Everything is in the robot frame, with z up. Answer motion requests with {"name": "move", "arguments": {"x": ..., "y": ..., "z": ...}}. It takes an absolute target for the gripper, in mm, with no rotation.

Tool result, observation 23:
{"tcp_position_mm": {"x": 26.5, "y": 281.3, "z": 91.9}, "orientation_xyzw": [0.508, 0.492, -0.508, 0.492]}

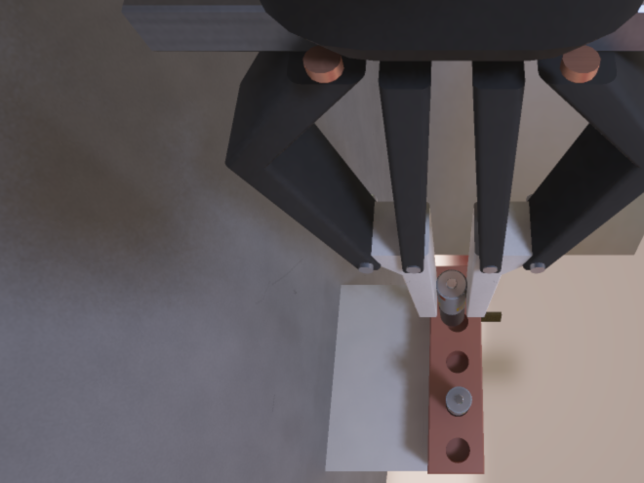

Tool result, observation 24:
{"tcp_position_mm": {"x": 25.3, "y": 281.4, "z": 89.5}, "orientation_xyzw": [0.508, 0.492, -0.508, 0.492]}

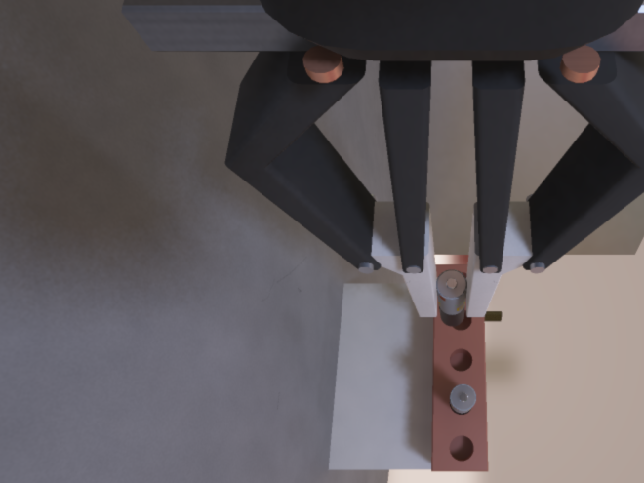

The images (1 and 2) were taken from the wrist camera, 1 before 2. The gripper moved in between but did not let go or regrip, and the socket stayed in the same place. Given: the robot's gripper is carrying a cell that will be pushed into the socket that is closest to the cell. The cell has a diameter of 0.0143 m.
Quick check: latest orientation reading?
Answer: [0.508, 0.492, -0.508, 0.492]
